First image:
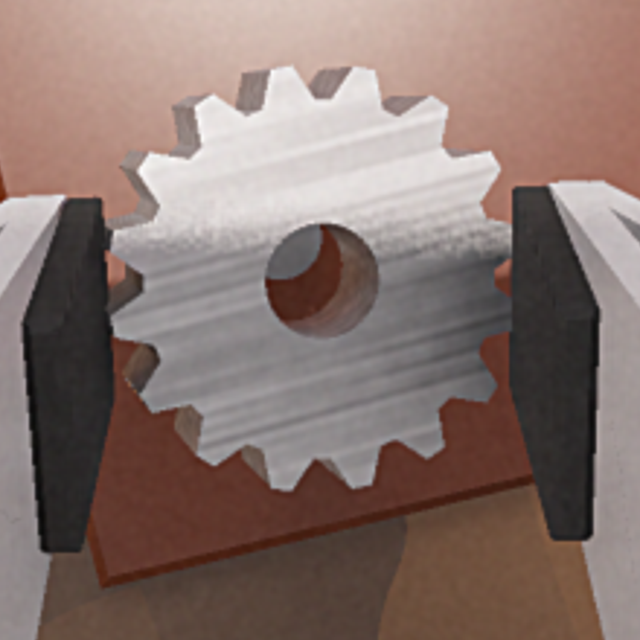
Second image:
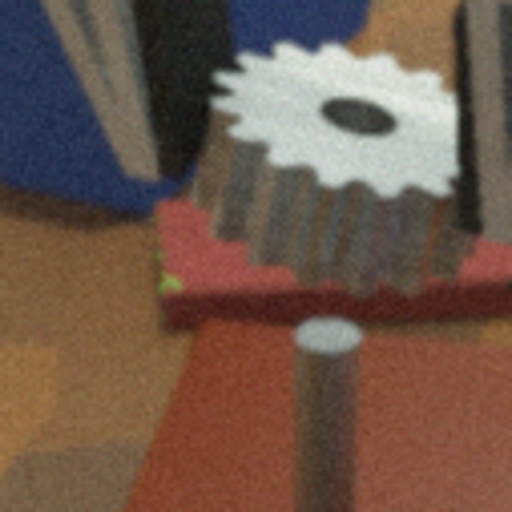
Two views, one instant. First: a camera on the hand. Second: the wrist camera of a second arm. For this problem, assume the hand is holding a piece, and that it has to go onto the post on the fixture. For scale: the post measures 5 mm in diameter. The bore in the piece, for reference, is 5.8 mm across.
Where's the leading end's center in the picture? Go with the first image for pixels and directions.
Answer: [290, 267]
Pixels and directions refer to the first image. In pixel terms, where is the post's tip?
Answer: [278, 237]
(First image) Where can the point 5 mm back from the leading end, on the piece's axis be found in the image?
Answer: [308, 275]
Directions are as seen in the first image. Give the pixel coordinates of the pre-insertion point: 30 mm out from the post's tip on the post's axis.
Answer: [269, 278]
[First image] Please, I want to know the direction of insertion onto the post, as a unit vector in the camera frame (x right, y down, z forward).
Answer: [0.01, -0.12, 0.99]
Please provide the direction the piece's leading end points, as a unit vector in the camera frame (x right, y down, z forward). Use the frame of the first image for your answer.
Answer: [-0.19, -0.12, 0.97]
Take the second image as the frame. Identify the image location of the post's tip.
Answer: [328, 335]
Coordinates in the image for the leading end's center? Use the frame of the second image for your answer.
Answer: [335, 215]
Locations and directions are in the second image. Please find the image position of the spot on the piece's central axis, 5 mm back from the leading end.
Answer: [349, 156]
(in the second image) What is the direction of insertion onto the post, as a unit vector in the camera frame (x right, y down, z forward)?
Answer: [-0.01, 0.84, 0.55]
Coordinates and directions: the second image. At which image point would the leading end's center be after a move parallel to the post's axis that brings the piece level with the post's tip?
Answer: [332, 343]
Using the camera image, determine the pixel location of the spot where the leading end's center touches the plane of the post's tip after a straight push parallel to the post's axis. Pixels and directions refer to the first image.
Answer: [291, 253]
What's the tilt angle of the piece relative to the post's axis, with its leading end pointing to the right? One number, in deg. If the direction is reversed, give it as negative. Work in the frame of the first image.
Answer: -12
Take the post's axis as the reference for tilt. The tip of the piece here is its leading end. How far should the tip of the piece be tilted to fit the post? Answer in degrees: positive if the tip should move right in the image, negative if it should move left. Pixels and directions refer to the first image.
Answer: +12°
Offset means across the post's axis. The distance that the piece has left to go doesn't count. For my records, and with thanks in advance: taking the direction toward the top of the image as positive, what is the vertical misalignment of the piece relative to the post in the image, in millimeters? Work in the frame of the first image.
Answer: -1.0 mm
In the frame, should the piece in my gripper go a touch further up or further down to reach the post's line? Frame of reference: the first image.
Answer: up
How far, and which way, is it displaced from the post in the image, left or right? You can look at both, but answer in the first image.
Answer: 0.7 mm right
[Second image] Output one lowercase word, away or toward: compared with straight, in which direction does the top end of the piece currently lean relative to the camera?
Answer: toward
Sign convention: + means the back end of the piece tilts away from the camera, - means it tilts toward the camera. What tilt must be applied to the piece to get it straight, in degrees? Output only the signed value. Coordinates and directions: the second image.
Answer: +5
